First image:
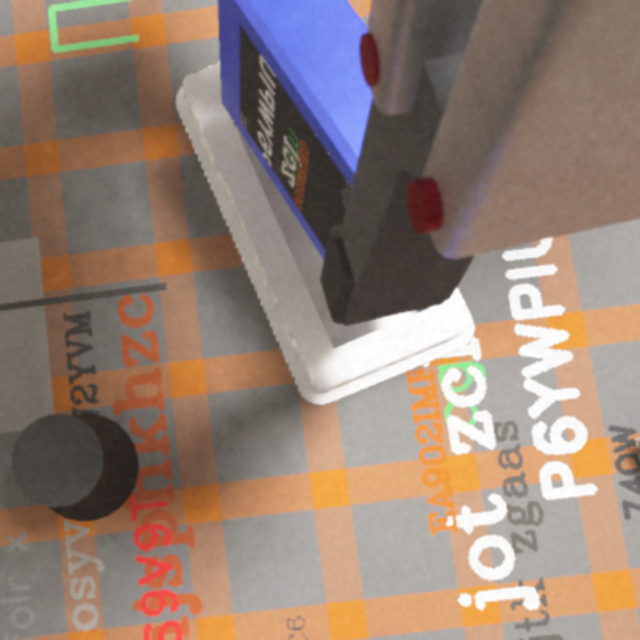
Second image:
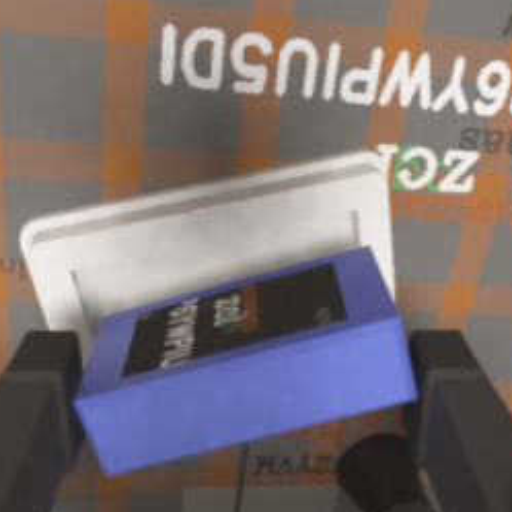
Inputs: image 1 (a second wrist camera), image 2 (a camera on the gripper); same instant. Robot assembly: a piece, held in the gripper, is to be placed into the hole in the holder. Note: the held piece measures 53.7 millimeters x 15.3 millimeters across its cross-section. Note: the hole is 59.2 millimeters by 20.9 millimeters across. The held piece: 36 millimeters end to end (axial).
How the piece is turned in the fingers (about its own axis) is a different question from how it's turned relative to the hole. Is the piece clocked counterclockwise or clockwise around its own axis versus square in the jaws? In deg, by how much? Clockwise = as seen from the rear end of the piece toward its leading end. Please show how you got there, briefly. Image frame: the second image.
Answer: Across its leading end, its midline runs from (124, 345) to (370, 280)
Square in the fingers, that would run from (116, 313) to (373, 312)
So it's rolled about 16° counterclockwise
Answer: 16 deg counterclockwise

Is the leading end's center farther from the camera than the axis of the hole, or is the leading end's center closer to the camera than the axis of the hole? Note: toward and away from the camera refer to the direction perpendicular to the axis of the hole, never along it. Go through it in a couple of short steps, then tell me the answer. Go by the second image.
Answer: The second image: leading end at (245, 313), hole at (225, 285)
The first image: leading end at (323, 193), hole at (322, 198)
Let g be the gap along the axis, d the offset away from the second image's camera, and s the offset to the right in the second image
s ≈ 2.2 mm
In the second image it looks 6.4 mm out along the axis: 0.45 g + 0.89 d - 0.01 s = 6.4
In the first image it looks 1.0 mm out along the axis: 0.36 g - 0.61 d - 0.71 s = 1.0
Solving: g = 10.4 mm, d = 1.9 mm
Answer: Farther

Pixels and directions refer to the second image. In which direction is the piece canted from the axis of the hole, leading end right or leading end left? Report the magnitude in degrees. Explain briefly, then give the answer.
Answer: Leading end at (245, 313)
30 mm back along its center line: (246, 386)
If it were straight, that would be at (274, 394)
The difference has a component of 24.3 px left
At about 5.97 px/mm, that's 24.3 / 5.97 = 4.1 mm
Its rear end leans asin(4.1 / 30) = 8° that way, so its leading end points right
Answer: 8 deg right

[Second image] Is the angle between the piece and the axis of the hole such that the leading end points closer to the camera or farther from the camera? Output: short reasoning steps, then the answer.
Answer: If it were straight, the piece would be seen about 29° from end-on
It's seen about 24° from end-on
Its rear end leans 29 - 24 = 5° closer to the camera, so its leading end points farther from the camera
Answer: Farther

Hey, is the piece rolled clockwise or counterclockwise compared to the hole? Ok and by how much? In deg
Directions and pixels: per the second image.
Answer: 7 deg counterclockwise

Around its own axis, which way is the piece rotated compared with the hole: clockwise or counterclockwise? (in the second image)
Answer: Counterclockwise
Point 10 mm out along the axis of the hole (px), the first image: (326, 179)
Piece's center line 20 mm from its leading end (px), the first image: (334, 130)
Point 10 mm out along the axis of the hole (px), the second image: (232, 307)
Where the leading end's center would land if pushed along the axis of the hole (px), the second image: (237, 290)
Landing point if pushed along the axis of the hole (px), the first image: (319, 211)

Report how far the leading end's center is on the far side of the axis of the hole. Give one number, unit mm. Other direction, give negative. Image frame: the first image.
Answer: -2.9
